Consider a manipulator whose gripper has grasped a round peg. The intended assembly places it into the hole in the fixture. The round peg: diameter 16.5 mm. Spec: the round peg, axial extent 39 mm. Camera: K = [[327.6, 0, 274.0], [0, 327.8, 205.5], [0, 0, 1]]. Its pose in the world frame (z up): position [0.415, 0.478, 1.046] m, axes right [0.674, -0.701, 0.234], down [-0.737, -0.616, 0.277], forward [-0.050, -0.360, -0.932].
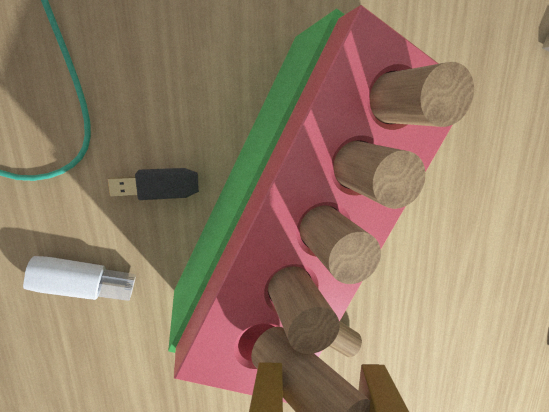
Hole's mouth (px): [261, 346]
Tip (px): [270, 347]
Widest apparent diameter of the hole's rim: 46 px
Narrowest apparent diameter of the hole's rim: 37 px
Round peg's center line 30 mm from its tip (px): [329, 404]
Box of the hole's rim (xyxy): [238, 326, 283, 365]
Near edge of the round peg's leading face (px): [266, 330]
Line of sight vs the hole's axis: 40.9°
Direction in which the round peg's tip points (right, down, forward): [-0.58, -0.21, 0.79]
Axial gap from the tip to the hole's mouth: 6.1 mm
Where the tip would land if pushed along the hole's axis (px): [267, 336]
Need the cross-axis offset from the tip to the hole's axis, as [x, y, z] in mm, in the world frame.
[-4.3, -0.9, 0.0]
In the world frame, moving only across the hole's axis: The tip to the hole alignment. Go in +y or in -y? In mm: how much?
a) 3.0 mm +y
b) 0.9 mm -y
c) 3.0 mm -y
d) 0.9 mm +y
b
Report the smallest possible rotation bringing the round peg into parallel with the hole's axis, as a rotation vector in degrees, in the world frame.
[-14, -16, 0]
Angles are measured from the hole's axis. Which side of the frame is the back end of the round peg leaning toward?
Right
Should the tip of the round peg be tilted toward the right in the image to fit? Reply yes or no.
yes
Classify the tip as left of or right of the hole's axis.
Right
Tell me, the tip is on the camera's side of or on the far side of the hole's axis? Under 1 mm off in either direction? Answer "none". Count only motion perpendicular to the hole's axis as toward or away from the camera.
Camera's side
